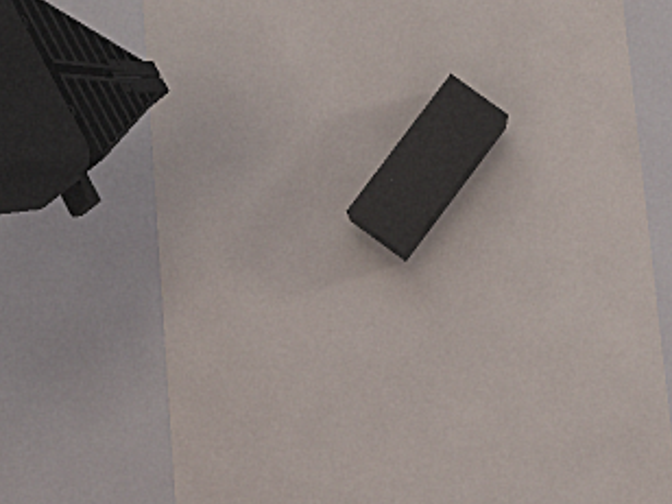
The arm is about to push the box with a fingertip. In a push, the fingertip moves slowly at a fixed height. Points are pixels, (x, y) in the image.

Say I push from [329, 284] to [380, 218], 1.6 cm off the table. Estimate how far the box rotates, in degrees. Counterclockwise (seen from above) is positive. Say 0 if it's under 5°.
0
